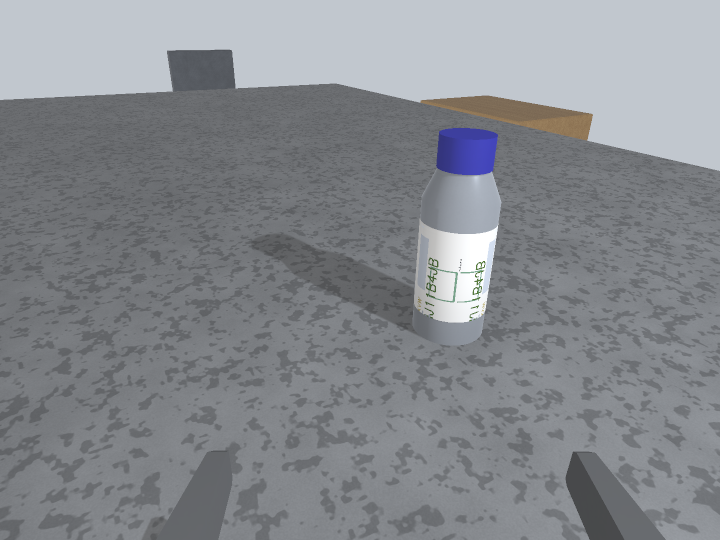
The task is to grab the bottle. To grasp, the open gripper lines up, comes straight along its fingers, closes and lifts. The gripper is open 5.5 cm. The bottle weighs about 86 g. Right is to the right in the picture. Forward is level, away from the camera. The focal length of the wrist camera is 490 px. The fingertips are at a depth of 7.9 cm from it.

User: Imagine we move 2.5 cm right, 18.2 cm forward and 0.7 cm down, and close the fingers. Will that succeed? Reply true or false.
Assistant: false

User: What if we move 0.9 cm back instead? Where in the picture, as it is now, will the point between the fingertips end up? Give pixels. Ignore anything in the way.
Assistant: (405, 513)
